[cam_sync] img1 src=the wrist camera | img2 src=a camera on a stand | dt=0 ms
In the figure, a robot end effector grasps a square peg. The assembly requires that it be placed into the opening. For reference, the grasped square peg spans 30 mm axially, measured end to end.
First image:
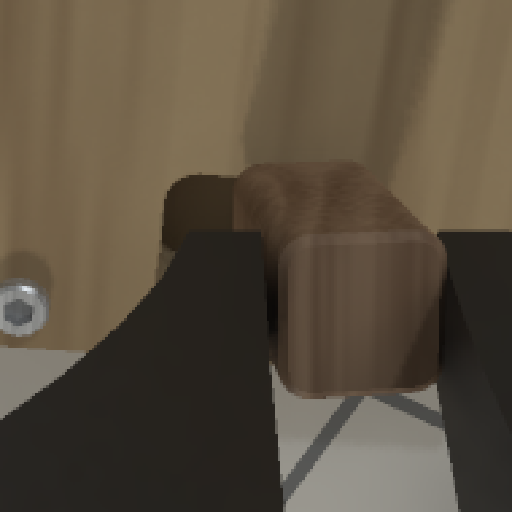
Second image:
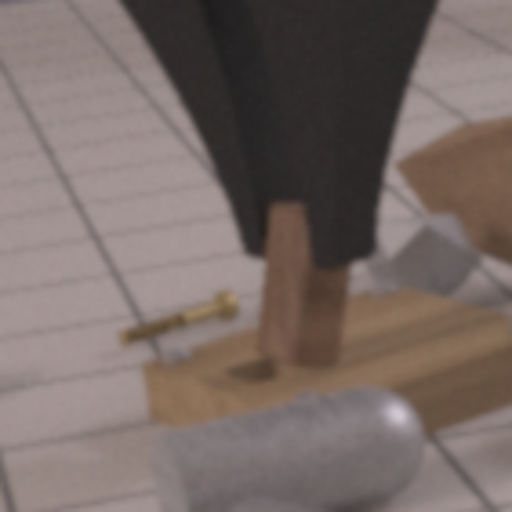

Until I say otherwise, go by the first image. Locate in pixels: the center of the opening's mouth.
[235, 245]

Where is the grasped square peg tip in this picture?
[302, 229]

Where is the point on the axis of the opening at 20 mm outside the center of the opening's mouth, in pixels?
[243, 353]

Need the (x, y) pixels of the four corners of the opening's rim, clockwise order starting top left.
[167, 173], [319, 185], [299, 313], [155, 303]

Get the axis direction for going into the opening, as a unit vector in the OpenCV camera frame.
[-0.03, -0.53, 0.85]

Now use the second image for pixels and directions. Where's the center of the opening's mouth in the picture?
[266, 367]

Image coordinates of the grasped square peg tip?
[296, 358]

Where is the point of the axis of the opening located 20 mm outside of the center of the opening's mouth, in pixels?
[253, 272]

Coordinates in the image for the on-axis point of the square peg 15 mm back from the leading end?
[305, 285]

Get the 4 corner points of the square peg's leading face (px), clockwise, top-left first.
[253, 352], [299, 350], [339, 364], [293, 366]

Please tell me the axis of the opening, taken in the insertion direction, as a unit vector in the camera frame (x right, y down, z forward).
[0.11, 0.88, 0.47]

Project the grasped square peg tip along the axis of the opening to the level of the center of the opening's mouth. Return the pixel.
[297, 368]

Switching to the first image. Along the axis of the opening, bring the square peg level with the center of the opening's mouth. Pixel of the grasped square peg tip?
[300, 219]

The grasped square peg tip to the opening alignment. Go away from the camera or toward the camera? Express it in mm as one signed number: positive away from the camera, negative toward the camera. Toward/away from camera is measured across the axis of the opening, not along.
2.1

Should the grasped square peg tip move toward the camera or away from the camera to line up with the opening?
Away

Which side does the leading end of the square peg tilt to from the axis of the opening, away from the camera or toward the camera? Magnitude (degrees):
14° away

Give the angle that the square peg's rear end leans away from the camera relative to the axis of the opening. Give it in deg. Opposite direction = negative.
-14

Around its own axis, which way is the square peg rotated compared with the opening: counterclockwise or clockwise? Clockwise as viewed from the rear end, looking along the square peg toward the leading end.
Counterclockwise

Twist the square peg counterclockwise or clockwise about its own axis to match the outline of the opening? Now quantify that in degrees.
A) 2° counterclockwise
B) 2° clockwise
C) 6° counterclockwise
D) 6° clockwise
D

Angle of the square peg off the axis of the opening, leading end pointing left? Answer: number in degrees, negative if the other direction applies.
7

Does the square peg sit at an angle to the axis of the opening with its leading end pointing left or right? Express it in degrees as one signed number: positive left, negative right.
7

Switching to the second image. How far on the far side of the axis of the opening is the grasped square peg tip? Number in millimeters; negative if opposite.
-3.4

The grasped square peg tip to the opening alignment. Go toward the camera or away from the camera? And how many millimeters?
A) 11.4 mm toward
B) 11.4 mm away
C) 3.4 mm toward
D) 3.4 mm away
D
